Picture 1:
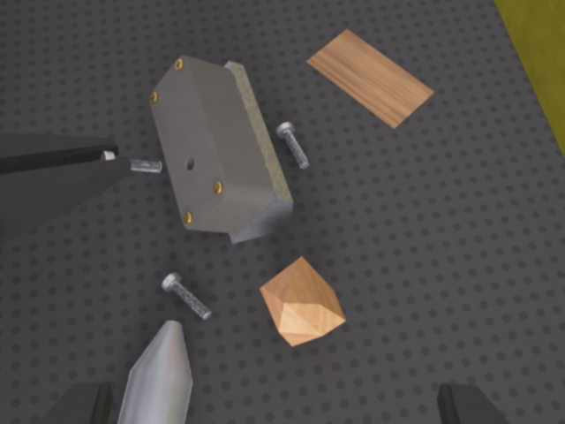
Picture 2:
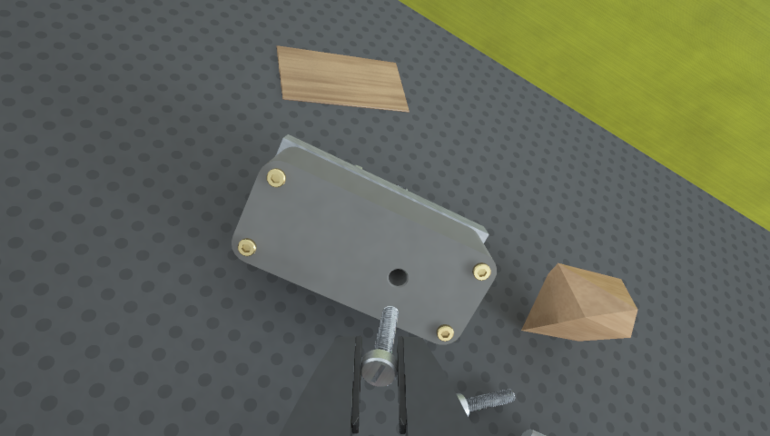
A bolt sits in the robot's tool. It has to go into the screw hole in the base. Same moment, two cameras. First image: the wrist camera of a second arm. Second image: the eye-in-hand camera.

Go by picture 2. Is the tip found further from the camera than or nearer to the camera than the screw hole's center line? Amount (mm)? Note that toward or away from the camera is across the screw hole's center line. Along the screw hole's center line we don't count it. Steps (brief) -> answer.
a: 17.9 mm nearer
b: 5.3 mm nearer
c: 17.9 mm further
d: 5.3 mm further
Picture 2: tip at (390, 312), screw hole at (397, 278)
Picture 1: tip at (159, 167), screw hole at (189, 163)
Let g be the gap along the axis, d the offset away from picture 2's camera, and s the offset to the right in picture 2
s ≈ -2.9 mm
In picture 2 it looks 10.1 mm out along the axis: 0.42 g + 0.91 d + 0.02 s = 10.1
In picture 1 it looks 13.0 mm out along the axis: 0.83 g + 0.19 d - 0.52 s = 13.0
Solving: g = 12.6 mm, d = 5.3 mm
Answer: d

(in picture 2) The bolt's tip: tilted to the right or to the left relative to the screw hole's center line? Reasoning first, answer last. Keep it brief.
Tip at (390, 312)
20 mm back along its center line: (381, 357)
If it were straight, that would be at (392, 349)
The difference has a component of 11.2 px to the left
At about 3.79 px/mm, that's 11.2 / 3.79 = 3.0 mm
Its rear end leans asin(3.0 / 20) = 9° that way, so its tip points to the right
Answer: right

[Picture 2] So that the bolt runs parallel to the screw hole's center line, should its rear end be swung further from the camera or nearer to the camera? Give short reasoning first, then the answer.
Tip at (390, 312)
20 mm back along its center line: (381, 357)
If it were straight, that would be at (392, 349)
The difference has a component of 7.6 px further from the camera
At about 3.28 px/mm, that's 7.6 / 3.28 = 2.3 mm
Its rear end leans asin(2.3 / 20) = 7° that way, so its tip points nearer to the camera
Answer: nearer
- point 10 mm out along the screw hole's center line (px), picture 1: (171, 160)
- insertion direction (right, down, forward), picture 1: [0.74, 0.09, 0.66]
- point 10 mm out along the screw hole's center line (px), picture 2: (399, 292)
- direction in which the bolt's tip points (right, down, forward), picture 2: [0.14, -0.42, 0.90]
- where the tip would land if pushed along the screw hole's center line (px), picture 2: (389, 293)
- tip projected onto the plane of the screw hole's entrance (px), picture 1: (183, 171)

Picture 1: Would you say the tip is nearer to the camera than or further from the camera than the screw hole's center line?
further

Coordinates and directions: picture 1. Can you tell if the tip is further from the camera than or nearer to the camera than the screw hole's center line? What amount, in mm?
4.6 mm further
